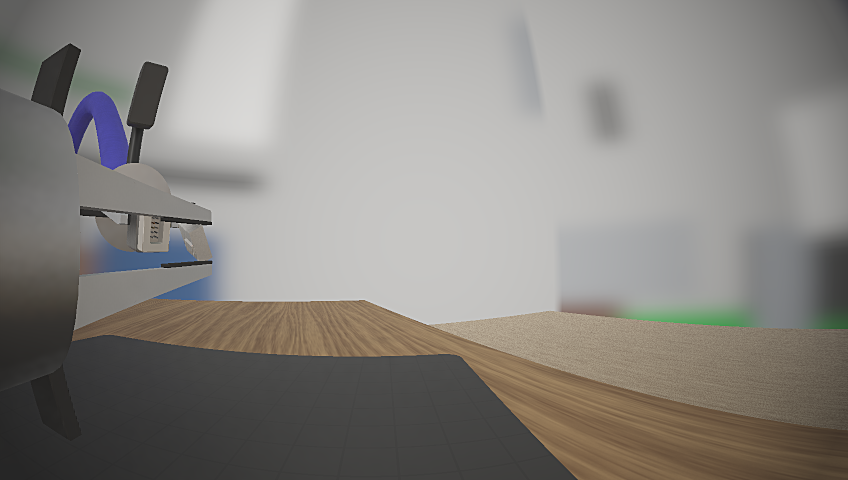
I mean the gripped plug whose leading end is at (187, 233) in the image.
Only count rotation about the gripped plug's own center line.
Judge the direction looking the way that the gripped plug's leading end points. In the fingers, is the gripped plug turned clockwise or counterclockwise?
counterclockwise
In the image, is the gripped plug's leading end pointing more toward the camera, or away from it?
away
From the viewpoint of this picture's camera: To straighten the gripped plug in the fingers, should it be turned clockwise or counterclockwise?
clockwise
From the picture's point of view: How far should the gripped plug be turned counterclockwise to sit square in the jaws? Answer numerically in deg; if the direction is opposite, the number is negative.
-31
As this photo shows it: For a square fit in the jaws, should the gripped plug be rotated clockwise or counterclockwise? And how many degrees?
clockwise, 31°
